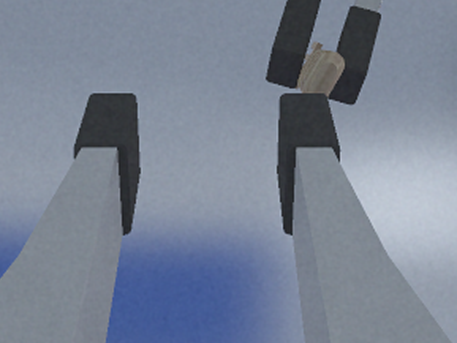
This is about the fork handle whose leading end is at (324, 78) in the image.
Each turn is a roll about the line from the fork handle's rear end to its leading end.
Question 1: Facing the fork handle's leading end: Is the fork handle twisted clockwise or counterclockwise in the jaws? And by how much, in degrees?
Clockwise, 14 deg
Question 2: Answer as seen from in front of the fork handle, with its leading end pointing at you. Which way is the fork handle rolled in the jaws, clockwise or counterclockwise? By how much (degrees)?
Clockwise, 14 deg
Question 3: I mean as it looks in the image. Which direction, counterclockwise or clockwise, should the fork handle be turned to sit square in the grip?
Counterclockwise
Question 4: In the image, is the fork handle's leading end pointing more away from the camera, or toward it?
Toward
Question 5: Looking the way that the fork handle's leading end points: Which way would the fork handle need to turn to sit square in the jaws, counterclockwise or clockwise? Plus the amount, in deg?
Clockwise, 14 deg
